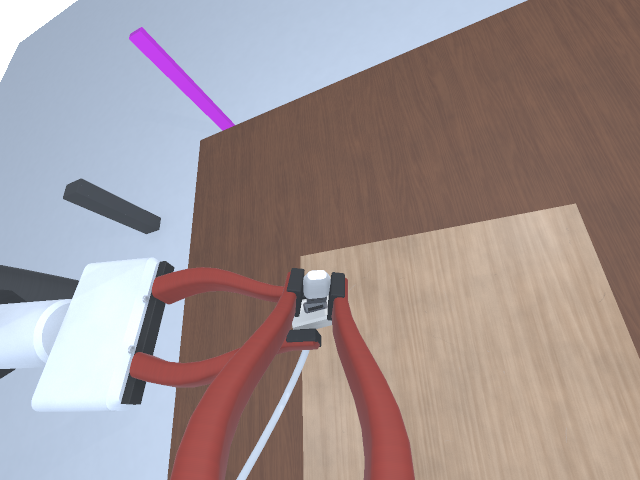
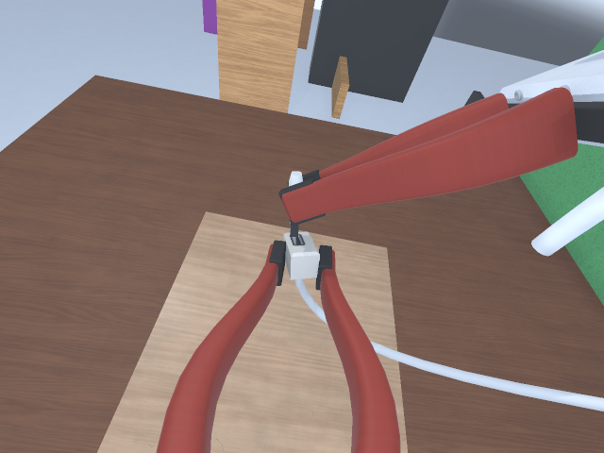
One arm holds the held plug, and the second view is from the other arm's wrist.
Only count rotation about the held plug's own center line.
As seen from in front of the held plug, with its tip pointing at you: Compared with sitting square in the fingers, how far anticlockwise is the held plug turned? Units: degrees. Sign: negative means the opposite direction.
-11.8
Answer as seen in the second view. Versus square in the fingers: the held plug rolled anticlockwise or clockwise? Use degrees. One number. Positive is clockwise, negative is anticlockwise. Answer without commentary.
-11.8
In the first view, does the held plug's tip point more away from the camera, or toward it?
away
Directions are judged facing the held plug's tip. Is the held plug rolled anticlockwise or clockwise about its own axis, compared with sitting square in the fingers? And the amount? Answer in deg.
clockwise, 11.8°
